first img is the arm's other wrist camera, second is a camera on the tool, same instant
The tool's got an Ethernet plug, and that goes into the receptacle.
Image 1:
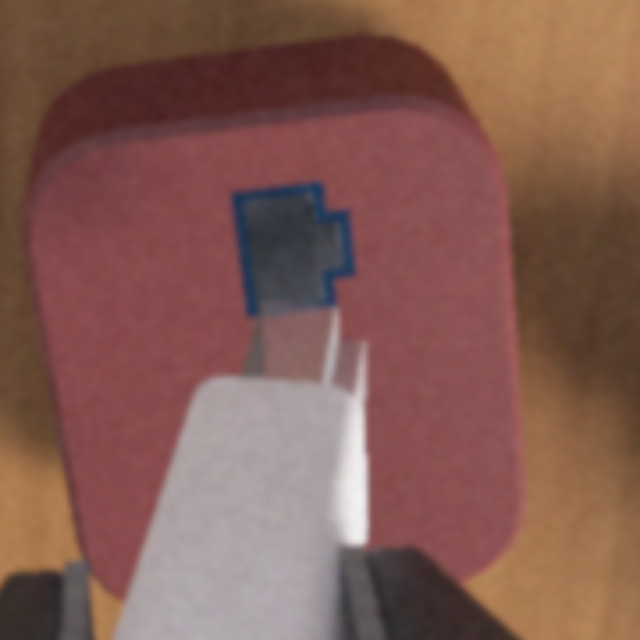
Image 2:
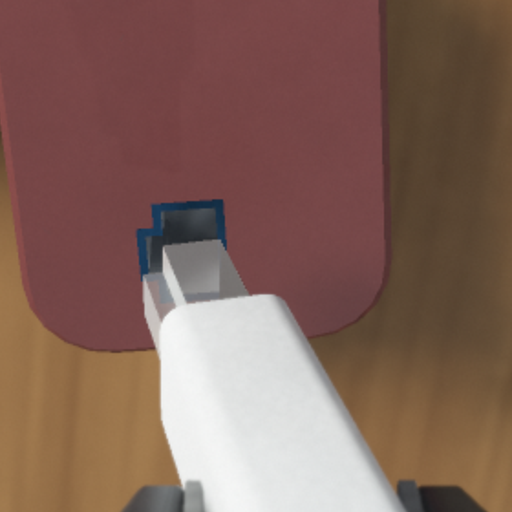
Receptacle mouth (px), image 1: [284, 250]
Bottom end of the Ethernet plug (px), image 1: [301, 360]
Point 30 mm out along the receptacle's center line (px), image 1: [322, 433]
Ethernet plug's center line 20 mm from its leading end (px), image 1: [271, 499]
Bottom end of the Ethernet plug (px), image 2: [191, 286]
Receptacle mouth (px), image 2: [191, 251]
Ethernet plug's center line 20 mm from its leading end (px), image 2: [236, 391]
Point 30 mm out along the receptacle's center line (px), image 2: [191, 392]
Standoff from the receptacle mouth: 14.5 mm
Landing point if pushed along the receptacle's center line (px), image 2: [191, 228]
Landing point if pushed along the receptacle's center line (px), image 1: [285, 280]

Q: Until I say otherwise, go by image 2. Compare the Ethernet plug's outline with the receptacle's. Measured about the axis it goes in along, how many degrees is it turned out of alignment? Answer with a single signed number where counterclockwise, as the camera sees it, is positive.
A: -4 degrees

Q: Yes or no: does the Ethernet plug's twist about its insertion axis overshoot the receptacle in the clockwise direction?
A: Yes

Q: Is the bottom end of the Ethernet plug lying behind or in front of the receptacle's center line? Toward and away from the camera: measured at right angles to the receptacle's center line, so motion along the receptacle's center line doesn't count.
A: In front

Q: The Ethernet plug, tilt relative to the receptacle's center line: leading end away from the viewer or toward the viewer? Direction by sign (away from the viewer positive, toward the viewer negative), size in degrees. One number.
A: -1

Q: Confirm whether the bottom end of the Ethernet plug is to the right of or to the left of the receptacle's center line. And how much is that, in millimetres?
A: 0.0 mm

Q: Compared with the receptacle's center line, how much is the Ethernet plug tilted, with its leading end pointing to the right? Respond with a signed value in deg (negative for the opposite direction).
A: -13
